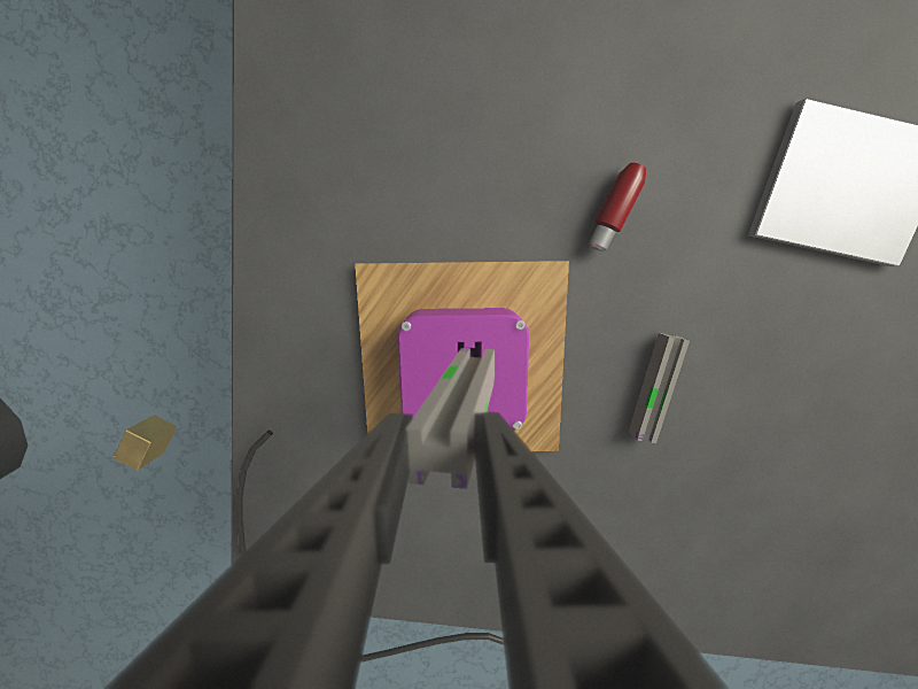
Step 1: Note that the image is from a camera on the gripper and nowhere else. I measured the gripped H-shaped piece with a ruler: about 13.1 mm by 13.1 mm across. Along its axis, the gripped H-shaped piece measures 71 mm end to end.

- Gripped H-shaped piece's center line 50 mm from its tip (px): [454, 418]

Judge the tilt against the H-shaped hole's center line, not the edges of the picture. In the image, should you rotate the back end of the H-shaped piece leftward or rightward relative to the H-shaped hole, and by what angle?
Rightward, 10°

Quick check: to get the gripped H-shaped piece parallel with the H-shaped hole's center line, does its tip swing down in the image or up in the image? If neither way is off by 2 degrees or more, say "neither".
neither
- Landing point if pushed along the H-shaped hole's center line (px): [471, 332]
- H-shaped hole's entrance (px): [469, 354]

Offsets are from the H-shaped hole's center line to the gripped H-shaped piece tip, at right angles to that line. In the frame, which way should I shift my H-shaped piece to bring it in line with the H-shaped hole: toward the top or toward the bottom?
bottom
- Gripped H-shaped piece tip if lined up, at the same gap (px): [473, 395]
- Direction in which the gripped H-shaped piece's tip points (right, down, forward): [0.17, -0.23, 0.96]
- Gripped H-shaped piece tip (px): [477, 365]
